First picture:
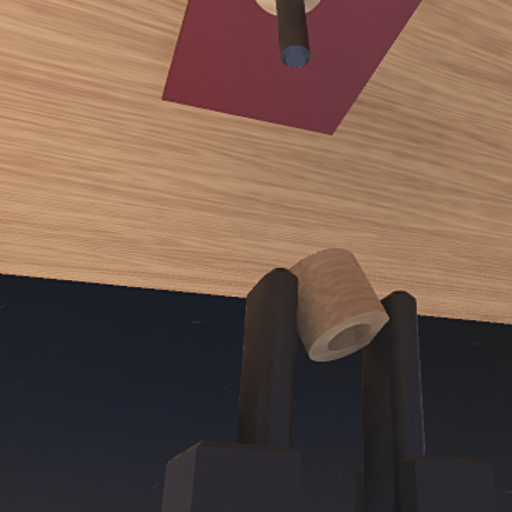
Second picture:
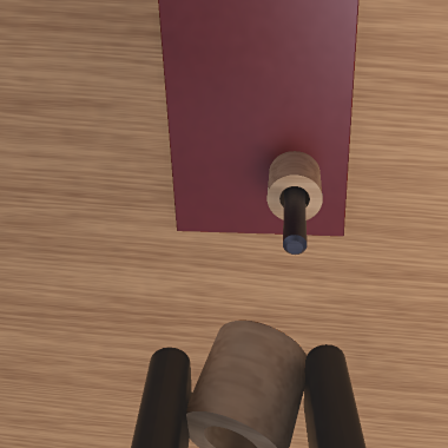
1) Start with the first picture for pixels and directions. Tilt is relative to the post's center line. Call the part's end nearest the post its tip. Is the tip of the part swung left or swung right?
It's swung left.
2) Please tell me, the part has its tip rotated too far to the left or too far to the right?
Too far to the left.
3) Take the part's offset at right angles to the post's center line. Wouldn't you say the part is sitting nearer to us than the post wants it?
No
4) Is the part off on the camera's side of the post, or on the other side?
the other side
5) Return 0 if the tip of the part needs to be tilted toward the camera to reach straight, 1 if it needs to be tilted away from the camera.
0
